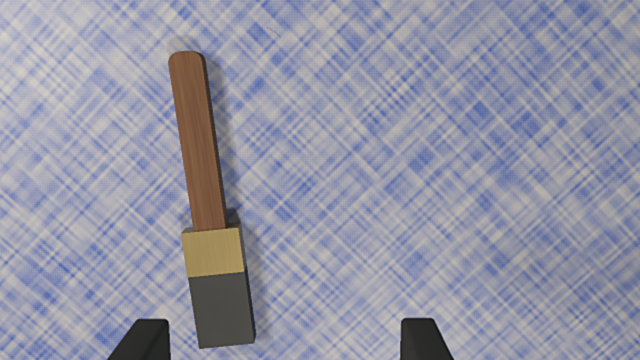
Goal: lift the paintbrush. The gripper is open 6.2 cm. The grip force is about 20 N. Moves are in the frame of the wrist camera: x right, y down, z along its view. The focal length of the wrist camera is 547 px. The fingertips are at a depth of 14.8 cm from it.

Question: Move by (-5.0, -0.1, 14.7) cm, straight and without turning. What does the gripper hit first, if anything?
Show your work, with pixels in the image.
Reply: Path of the gripper's tip: (285, 344) to (210, 260)
Height above the table: 17.3 cm to 2.8 cm
Nothing is in the way.
Answer: Nothing
